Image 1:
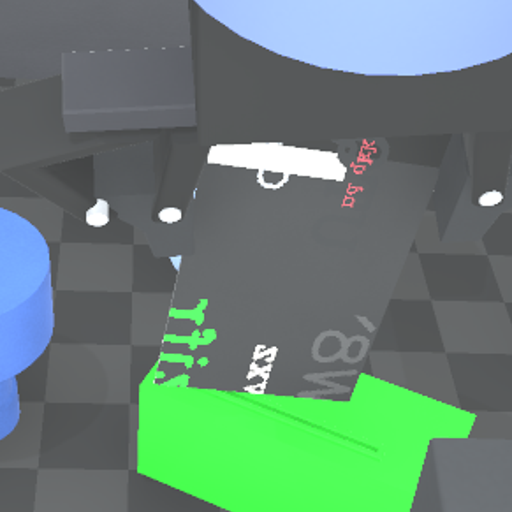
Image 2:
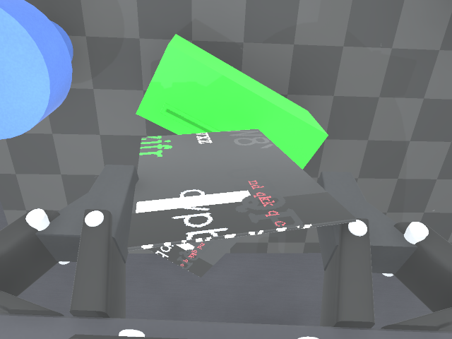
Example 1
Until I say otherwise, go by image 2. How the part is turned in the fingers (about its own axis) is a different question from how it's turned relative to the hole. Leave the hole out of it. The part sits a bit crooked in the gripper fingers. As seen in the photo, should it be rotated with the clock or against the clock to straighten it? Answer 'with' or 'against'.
with
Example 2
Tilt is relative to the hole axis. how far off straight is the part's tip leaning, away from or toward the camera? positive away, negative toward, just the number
+6°
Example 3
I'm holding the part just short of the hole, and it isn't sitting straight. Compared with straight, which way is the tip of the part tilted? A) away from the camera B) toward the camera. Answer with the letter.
A
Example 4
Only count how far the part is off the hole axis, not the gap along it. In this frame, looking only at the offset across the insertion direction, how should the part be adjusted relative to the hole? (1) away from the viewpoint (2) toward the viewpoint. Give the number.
1
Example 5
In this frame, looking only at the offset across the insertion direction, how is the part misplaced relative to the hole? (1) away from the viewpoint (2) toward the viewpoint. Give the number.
2
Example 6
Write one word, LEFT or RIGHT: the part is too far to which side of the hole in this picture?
LEFT
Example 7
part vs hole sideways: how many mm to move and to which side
7.8 mm, right
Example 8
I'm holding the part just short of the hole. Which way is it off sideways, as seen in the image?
Left.
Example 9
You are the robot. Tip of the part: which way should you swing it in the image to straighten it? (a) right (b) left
a
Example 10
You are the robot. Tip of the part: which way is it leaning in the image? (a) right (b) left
b
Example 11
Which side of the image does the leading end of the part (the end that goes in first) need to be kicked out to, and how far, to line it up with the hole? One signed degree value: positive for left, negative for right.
-8°
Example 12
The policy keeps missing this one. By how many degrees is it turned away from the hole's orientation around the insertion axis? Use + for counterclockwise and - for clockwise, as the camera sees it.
30°
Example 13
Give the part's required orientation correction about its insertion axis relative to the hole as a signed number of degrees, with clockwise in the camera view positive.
30°
